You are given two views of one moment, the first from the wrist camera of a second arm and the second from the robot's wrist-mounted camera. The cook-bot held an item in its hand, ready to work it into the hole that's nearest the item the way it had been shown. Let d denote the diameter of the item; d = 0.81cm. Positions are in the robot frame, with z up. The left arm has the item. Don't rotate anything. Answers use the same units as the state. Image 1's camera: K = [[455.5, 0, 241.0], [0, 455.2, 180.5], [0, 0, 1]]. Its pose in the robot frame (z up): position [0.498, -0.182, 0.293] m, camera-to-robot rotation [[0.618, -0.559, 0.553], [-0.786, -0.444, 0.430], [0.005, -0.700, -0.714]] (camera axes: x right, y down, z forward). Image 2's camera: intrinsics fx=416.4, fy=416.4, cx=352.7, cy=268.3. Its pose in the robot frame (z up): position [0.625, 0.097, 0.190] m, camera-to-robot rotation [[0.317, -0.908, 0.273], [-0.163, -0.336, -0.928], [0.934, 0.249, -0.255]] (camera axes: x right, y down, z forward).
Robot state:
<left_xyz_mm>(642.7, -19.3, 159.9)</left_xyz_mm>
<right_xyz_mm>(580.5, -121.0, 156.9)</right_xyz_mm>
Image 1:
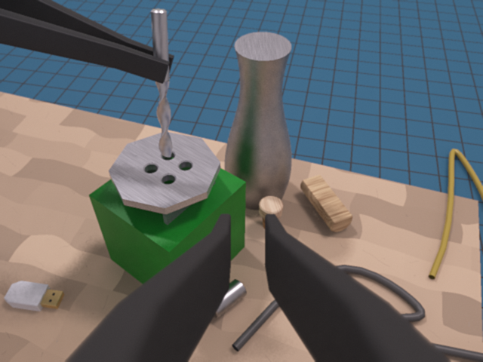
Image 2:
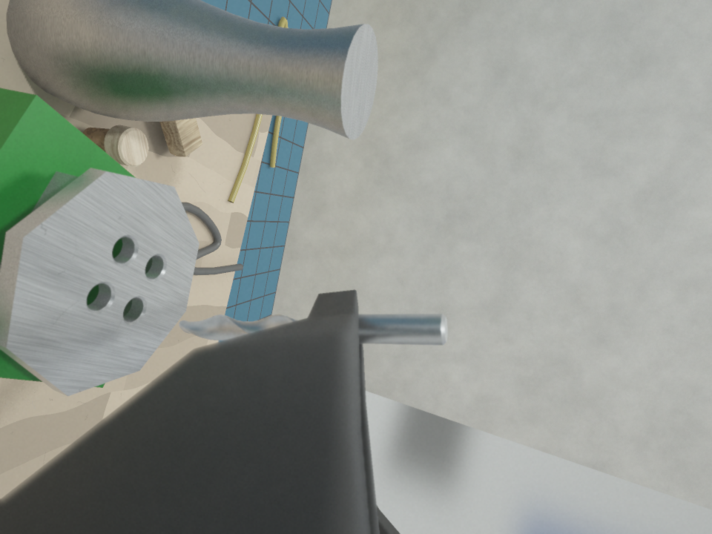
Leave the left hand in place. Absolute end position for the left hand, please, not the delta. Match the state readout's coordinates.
(642.7, -19.3, 159.9)
